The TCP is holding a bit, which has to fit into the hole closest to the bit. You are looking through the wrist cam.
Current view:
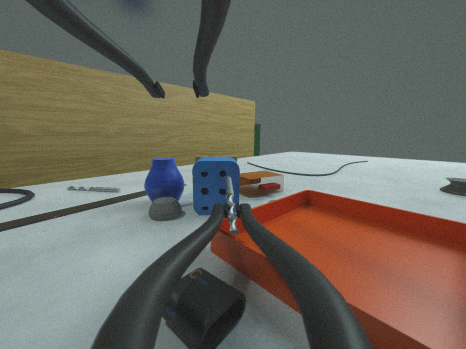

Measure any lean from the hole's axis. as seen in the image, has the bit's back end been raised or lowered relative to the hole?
it's been lowered.
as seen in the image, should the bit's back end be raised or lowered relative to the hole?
it should be raised.
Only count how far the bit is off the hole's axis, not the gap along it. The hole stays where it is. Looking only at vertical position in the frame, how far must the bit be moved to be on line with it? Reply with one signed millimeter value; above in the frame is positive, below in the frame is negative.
+3.3 mm
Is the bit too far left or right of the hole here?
right
